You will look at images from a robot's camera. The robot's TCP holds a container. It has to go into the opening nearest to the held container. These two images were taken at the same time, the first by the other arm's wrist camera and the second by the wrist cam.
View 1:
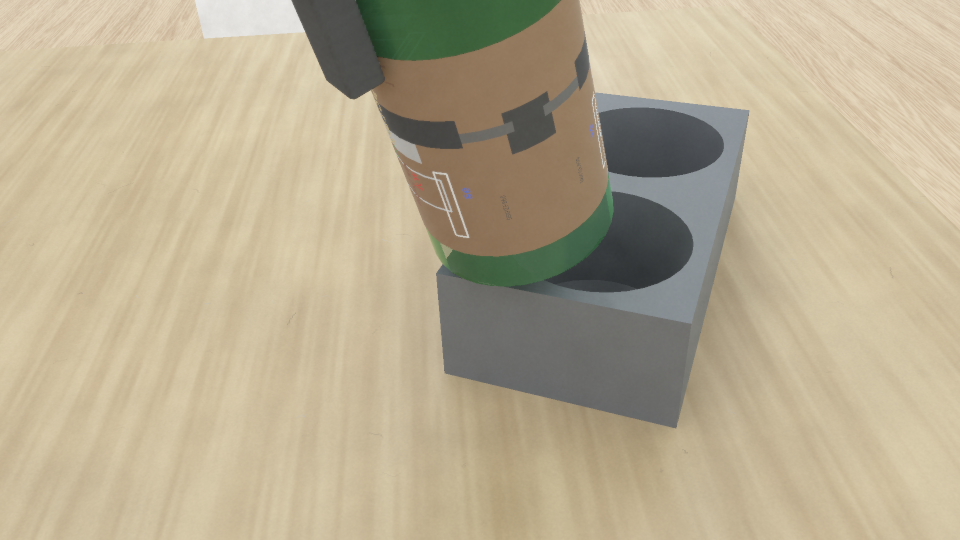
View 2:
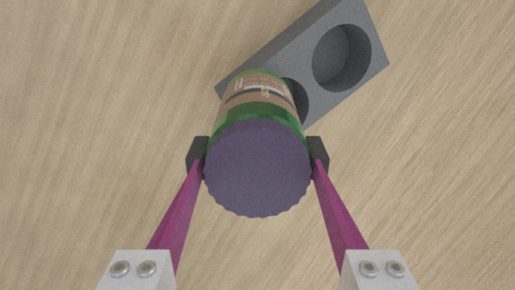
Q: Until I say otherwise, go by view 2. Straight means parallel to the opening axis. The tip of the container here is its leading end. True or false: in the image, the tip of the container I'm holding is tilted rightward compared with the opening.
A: True
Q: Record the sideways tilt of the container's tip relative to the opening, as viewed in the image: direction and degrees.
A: Right, 15°
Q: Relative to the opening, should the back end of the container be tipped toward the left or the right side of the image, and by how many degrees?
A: Toward the right side, 15 degrees
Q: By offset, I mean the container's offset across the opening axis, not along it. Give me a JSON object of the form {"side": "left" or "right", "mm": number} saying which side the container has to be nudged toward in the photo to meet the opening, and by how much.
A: {"side": "right", "mm": 22}
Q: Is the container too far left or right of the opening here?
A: left
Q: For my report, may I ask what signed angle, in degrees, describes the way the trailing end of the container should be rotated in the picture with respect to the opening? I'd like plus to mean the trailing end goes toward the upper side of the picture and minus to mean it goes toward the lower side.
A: +2°
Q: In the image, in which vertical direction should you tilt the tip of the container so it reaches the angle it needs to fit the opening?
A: Down
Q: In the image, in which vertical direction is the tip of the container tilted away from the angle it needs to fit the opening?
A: Up
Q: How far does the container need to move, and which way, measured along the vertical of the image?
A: 11 mm toward the bottom
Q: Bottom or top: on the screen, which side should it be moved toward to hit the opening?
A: bottom
